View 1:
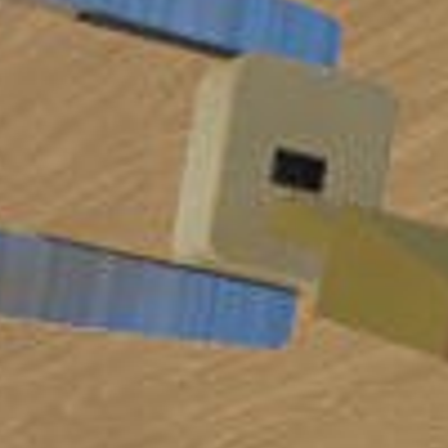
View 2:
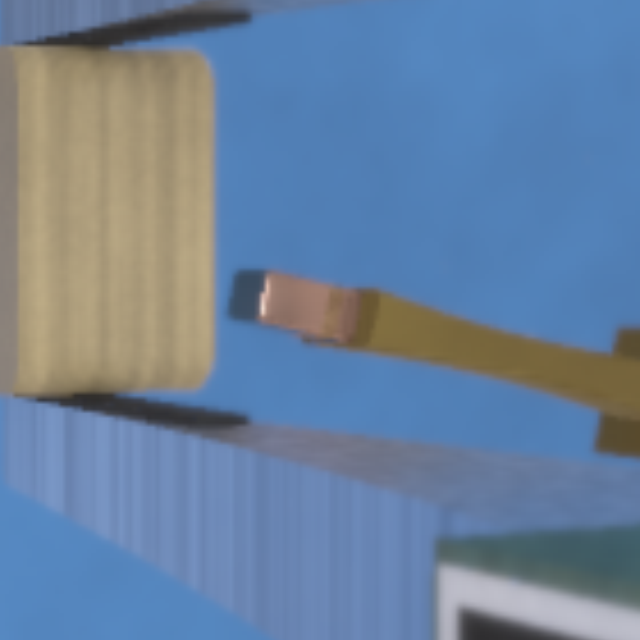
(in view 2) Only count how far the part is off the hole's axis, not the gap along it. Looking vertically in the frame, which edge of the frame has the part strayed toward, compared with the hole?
The bottom edge

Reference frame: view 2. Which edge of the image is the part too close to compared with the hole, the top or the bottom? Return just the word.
bottom

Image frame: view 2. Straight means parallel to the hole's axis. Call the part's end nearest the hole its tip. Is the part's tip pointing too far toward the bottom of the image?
No

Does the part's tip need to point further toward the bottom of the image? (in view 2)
Yes
